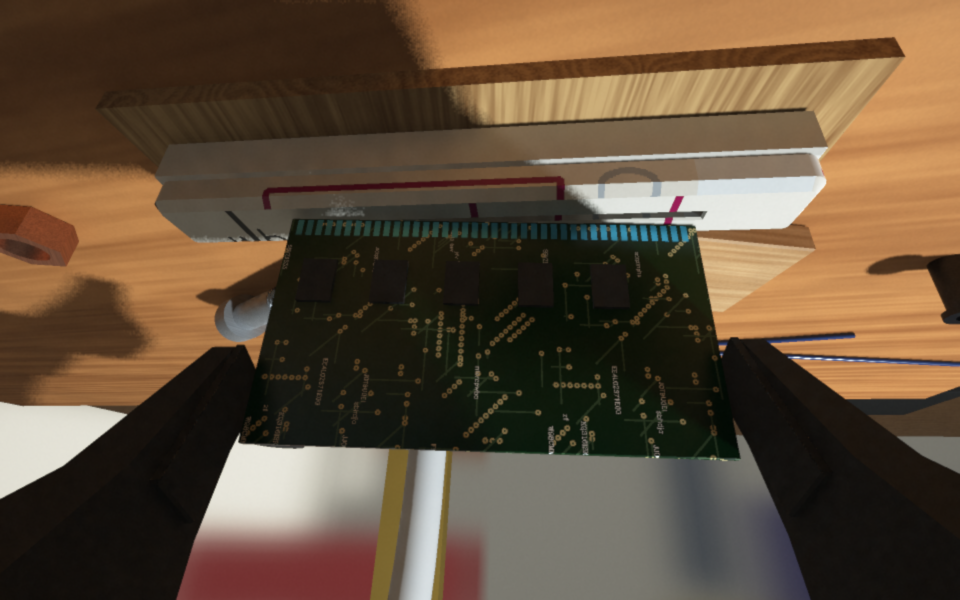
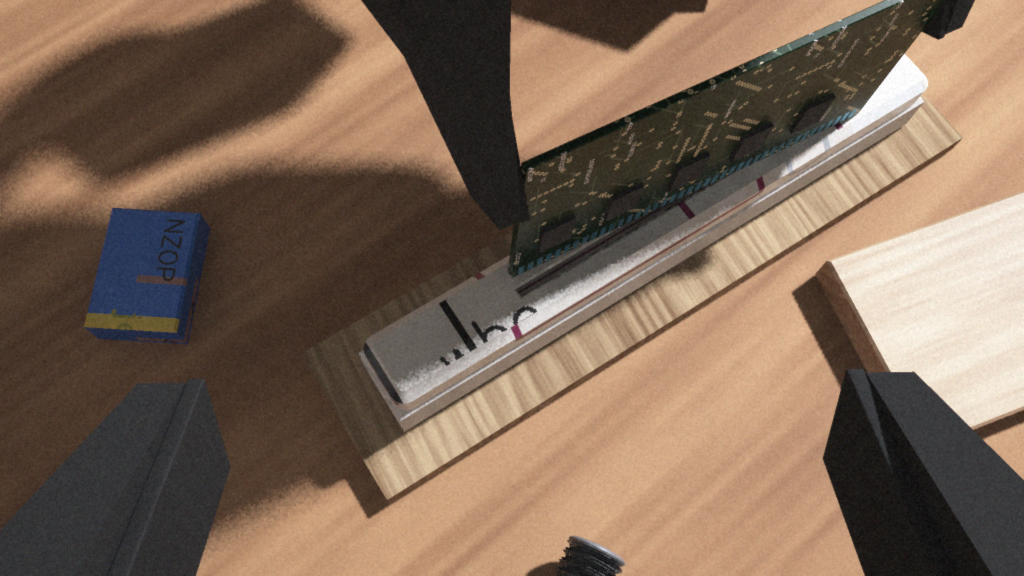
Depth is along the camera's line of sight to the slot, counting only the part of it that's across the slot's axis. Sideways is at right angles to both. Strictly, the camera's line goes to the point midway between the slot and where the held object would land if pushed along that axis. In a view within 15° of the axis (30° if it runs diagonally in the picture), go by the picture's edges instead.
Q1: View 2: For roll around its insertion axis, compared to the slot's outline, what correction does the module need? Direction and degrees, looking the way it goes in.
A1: Counterclockwise 5.1°
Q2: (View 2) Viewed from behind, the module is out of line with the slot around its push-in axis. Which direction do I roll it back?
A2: Counterclockwise
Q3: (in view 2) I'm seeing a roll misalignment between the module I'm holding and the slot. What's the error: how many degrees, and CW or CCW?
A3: 5.1° CW
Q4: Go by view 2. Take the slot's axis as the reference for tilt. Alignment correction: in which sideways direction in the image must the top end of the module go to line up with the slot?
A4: Left
